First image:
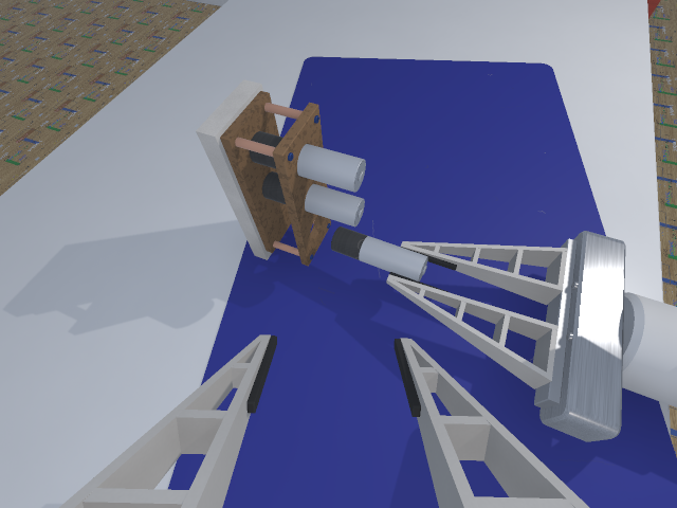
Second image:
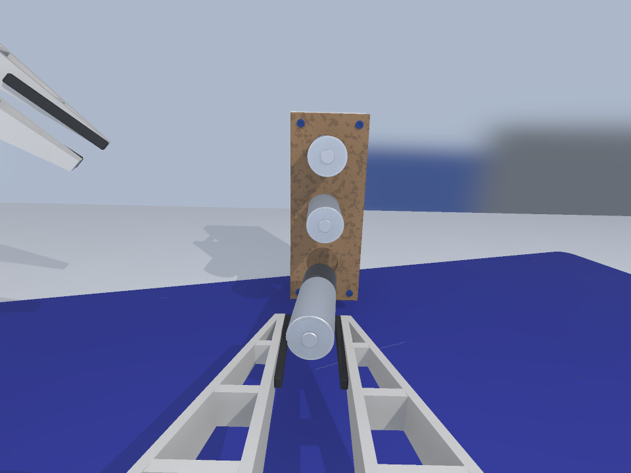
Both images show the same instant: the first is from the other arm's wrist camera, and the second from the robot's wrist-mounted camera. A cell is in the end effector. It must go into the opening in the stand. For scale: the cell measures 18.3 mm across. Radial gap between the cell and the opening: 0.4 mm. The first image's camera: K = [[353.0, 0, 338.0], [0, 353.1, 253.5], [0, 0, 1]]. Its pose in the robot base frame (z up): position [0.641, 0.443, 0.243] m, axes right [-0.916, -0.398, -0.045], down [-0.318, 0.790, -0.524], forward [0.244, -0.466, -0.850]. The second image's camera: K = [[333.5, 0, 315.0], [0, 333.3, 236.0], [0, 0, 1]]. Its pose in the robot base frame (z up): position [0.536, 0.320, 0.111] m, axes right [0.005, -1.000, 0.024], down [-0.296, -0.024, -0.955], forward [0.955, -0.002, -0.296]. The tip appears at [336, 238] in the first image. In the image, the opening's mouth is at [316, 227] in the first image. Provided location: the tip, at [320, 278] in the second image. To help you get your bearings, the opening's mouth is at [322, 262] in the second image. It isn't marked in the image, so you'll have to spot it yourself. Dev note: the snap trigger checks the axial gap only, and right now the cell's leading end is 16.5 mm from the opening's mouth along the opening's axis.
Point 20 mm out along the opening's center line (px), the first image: [341, 235]
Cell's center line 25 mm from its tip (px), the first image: [368, 249]
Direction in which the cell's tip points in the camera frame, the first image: [-0.88, -0.33, 0.34]
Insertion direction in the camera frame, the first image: [-0.92, -0.32, 0.24]
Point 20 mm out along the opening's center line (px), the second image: [322, 275]
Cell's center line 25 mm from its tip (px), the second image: [317, 296]
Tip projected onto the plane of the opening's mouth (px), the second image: [320, 267]
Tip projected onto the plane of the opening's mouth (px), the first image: [316, 231]

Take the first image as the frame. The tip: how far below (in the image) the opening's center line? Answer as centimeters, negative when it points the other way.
0.3

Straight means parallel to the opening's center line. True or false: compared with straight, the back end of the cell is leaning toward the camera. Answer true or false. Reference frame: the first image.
true

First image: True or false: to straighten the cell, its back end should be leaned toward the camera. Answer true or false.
false

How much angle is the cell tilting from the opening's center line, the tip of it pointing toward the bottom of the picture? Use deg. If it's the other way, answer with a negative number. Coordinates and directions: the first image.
-1.2

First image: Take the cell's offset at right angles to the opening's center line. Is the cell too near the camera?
No

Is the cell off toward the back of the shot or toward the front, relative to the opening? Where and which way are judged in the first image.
Toward the back

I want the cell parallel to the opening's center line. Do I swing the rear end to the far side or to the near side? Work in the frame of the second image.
Far side
